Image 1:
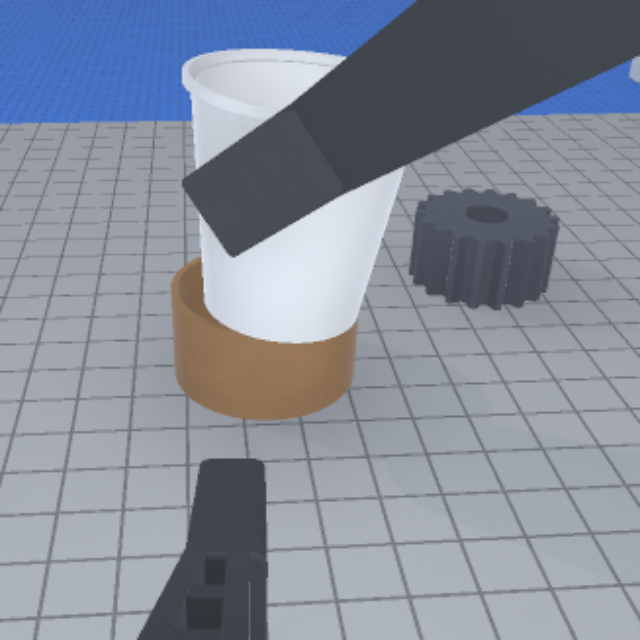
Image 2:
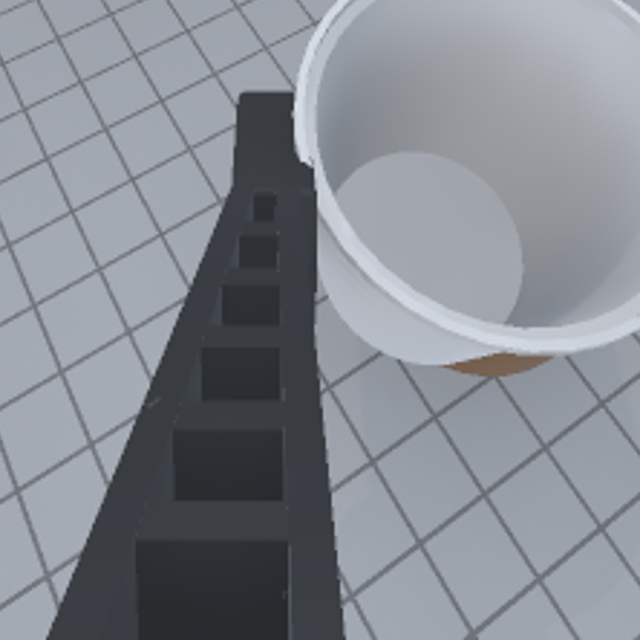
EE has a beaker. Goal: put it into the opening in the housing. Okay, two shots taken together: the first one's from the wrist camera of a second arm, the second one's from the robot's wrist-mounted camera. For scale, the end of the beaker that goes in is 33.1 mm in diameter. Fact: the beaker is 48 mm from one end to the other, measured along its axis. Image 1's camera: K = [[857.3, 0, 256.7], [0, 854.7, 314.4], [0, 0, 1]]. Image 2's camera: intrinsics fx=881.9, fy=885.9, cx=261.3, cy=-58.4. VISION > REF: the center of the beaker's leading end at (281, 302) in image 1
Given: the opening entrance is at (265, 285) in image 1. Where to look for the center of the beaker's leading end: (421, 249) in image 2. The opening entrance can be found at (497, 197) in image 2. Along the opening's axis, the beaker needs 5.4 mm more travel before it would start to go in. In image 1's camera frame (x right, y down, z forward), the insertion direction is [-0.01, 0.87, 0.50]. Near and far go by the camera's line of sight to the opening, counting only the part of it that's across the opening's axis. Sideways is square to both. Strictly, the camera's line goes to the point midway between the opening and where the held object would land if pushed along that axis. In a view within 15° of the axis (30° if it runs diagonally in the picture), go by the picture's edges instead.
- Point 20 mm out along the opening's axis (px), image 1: (266, 206)
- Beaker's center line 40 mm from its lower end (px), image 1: (303, 121)
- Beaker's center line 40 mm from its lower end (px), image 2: (486, 149)
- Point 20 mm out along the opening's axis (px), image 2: (524, 142)
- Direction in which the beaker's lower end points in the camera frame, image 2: [-0.05, 0.58, 0.81]
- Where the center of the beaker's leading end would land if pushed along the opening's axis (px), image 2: (416, 261)
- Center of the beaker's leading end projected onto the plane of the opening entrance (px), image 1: (280, 324)
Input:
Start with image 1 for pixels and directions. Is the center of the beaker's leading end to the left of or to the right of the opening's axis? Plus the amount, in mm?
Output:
Right, 3.6 mm
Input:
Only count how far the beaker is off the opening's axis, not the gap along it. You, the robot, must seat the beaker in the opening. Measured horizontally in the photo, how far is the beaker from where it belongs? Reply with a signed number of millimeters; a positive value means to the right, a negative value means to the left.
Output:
+3.6 mm
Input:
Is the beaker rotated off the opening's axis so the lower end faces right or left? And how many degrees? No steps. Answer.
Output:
Left, 5 deg
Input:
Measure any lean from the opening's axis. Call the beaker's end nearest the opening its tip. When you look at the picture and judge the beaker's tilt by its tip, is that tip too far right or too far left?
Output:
The tip is too far left.
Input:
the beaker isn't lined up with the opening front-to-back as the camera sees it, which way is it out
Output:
forward, toward the camera
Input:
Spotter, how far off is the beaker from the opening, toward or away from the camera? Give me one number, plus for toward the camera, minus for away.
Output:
+18.0 mm
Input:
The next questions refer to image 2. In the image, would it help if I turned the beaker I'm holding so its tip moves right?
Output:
Yes
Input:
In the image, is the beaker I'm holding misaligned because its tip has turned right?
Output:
No
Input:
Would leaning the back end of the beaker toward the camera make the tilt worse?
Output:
Yes
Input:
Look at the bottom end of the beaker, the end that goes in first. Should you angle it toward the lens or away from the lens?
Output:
toward
